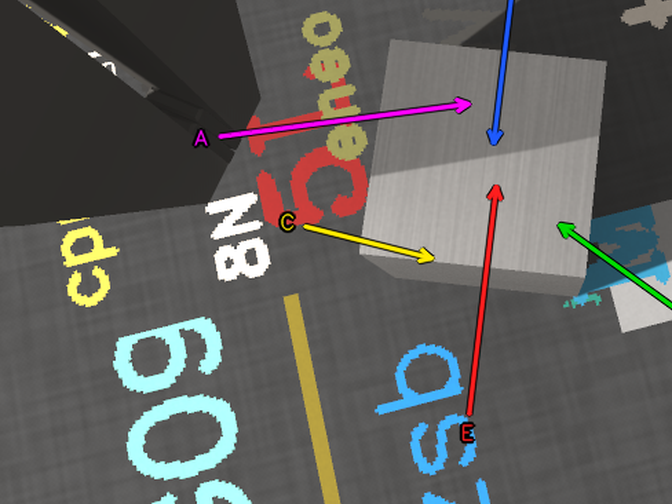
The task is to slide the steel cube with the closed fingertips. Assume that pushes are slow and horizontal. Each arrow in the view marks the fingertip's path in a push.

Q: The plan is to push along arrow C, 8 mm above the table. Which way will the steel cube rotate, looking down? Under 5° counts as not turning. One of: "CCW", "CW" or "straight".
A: CCW

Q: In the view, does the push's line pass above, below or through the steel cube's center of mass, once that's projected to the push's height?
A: Below it

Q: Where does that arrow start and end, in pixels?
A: From [305, 226] to [431, 258]
